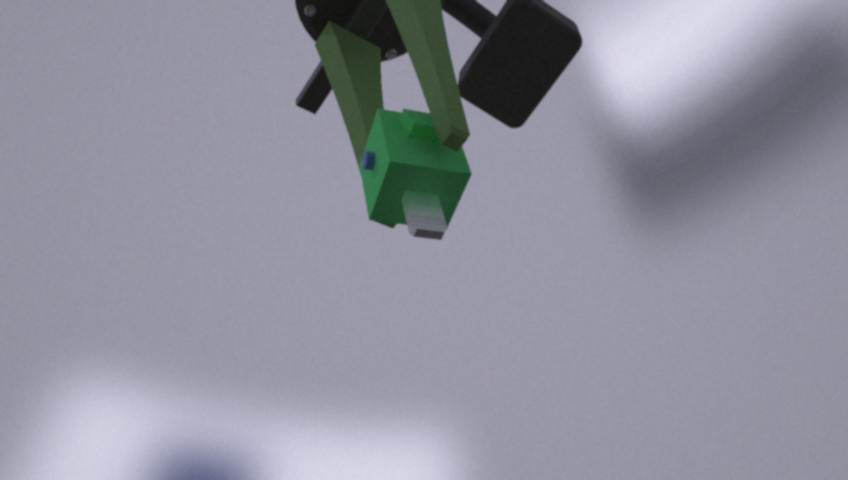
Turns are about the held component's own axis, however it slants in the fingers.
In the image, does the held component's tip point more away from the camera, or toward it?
toward

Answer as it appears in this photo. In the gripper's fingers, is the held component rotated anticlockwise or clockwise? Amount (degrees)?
anticlockwise, 17.1°
